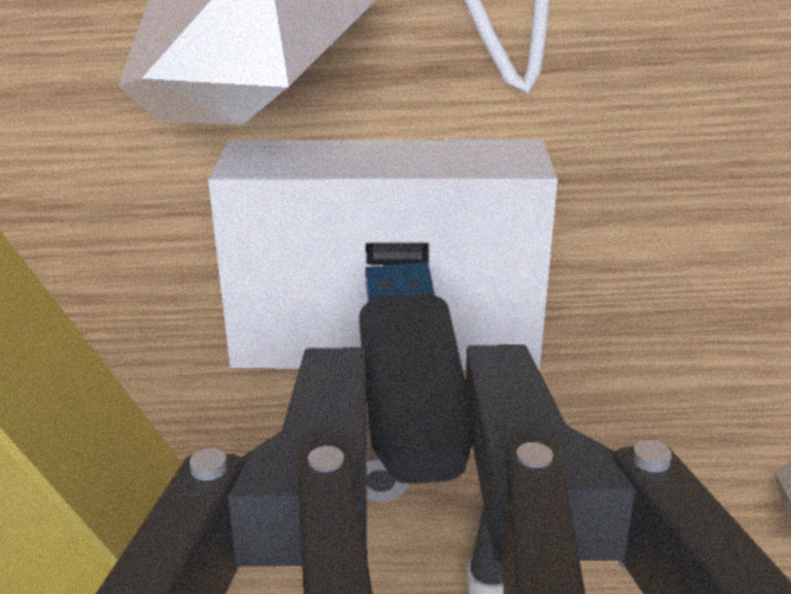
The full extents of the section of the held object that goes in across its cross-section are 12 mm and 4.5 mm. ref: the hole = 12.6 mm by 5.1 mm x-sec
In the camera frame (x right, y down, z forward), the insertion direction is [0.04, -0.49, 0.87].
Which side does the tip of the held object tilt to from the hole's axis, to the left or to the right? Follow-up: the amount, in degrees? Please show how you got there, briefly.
Tip at (396, 273)
30 mm back along its center line: (415, 389)
If it were straight, that would be at (394, 364)
The difference has a component of 22.4 px to the right
At about 6.25 px/mm, that's 22.4 / 6.25 = 3.6 mm
Its tail end leans asin(3.6 / 30) = 7° that way, so its tip points to the left
Answer: Left, 7 degrees
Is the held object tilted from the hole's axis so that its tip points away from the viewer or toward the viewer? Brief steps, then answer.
If it were straight, the held object would be seen about 29° from end-on
It's seen about 39° from end-on
Its tail end leans 39 - 29 = 10° away from the viewer, so its tip points toward the viewer
Answer: Toward
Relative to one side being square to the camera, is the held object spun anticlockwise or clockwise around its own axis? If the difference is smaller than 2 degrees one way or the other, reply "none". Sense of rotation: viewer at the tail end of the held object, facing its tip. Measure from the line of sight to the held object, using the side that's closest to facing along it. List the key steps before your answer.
Across its tip, its midline runs from (365, 275) to (428, 271)
Square to the camera, that would run from (365, 278) to (428, 268)
So it's rolled about 7° clockwise
Answer: Clockwise
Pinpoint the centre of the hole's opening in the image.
(397, 253)
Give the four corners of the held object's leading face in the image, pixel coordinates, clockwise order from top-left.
(365, 265), (428, 261), (428, 280), (365, 284)
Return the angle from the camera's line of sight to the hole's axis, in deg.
28 degrees
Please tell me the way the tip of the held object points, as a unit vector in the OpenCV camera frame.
[-0.08, -0.63, 0.77]
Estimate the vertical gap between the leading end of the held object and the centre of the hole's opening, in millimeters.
8.0 mm
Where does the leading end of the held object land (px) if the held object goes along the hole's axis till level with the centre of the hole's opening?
(397, 253)
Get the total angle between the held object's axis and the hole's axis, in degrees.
12 degrees
